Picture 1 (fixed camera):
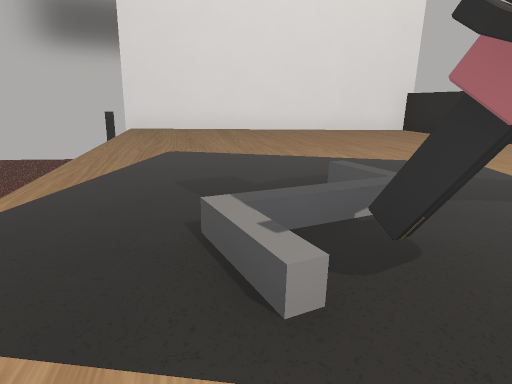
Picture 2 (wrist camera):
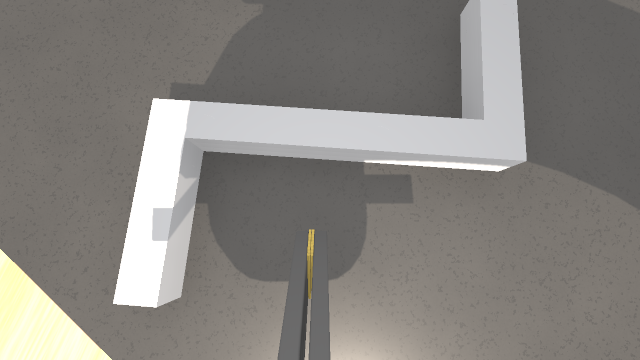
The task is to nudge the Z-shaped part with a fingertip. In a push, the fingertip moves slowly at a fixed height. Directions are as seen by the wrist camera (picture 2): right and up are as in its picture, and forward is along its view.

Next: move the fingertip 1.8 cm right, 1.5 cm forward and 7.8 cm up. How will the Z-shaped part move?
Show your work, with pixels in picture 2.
The push goes from [312, 249] to [353, 66].
In picture 2, it goes mostly up.
The center of mass is at [333, 136].
The push's line passes through the center of mass.
Pushing up, through the center of mass, slides it with almost no turn.
Answer: It slides along with almost no turn.

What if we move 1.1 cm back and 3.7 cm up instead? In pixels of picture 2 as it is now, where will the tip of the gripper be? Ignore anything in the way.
[311, 154]

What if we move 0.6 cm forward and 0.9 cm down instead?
[312, 267]

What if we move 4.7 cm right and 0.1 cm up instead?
[431, 247]
